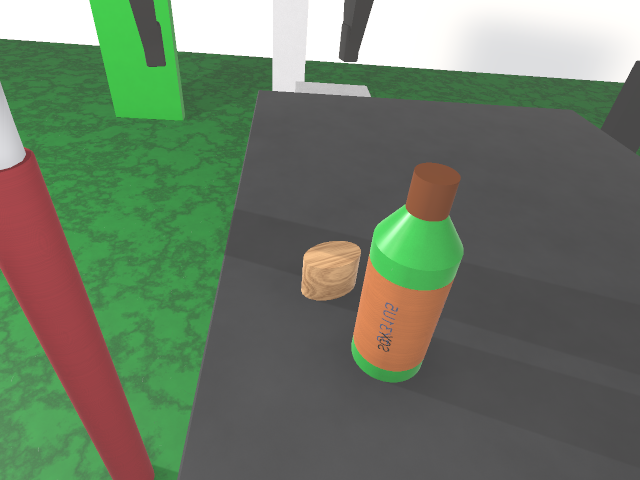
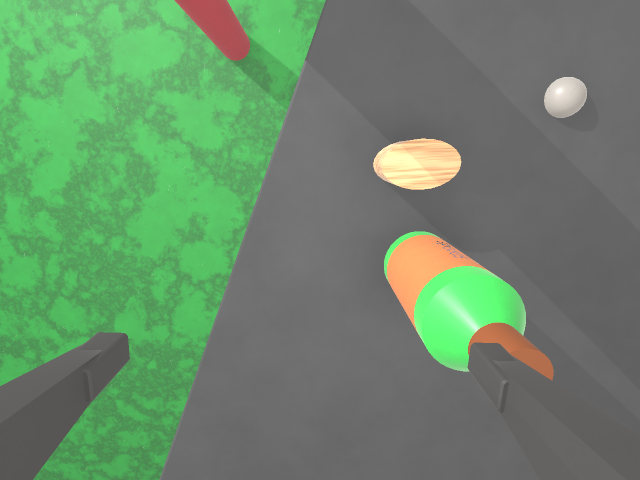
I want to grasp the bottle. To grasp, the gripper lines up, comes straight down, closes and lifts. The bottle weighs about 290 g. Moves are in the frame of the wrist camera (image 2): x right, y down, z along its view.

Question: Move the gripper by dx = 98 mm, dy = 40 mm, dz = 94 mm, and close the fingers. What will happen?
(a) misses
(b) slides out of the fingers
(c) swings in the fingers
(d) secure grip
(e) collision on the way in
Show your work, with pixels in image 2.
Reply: Open fingertips: (408, 371) and (581, 376)
Their height above the table: 146 mm
Way in: clear.
The fingers overlap it by 26 mm from their tips.
They meet a corner or a slope.
That's too steep for friction to hold.
Answer: b
